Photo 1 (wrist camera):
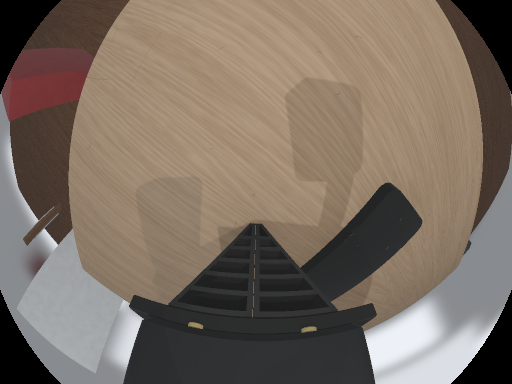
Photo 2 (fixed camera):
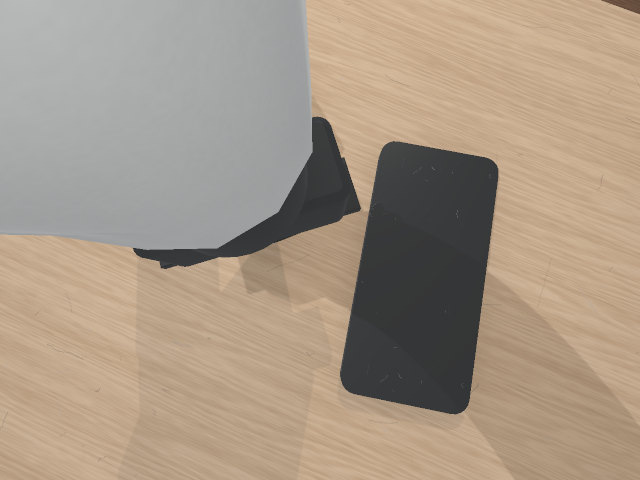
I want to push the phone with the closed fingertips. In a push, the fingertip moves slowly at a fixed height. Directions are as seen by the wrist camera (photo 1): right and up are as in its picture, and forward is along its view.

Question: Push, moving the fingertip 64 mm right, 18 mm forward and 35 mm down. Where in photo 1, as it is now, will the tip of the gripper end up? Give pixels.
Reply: (338, 264)

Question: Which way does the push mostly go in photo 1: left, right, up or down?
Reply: right

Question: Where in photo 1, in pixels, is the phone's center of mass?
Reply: (345, 268)

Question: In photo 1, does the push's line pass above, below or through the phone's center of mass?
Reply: Through it

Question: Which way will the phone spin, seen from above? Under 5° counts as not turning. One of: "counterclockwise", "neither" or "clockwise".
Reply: neither

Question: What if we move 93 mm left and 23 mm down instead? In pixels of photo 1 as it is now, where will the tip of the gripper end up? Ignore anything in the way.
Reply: (129, 252)

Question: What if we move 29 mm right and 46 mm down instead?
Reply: (299, 295)

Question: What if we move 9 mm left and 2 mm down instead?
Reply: (240, 233)
